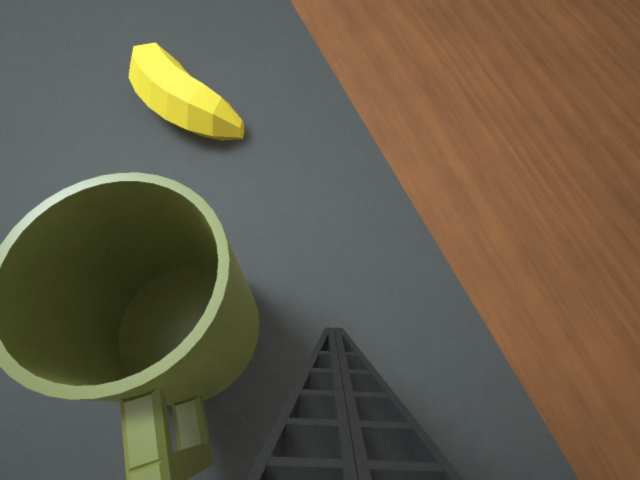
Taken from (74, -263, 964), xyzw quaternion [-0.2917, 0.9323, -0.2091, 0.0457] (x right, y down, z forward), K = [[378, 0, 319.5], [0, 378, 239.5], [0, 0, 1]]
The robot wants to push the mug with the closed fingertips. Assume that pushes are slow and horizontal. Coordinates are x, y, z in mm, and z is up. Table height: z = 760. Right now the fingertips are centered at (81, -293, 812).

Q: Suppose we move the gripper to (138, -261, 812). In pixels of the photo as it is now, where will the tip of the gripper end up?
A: (171, 317)

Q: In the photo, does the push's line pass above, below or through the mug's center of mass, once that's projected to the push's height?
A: Through it

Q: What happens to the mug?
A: It slides along with almost no turn.

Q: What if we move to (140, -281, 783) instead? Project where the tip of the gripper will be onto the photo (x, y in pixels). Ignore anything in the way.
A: (215, 295)

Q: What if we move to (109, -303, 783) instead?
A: (292, 295)

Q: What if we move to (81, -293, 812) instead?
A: (333, 334)

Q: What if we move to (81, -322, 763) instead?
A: (356, 306)

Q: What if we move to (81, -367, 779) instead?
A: (403, 233)

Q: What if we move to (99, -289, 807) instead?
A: (291, 319)

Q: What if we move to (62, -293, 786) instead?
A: (363, 369)

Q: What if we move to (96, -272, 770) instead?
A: (277, 367)
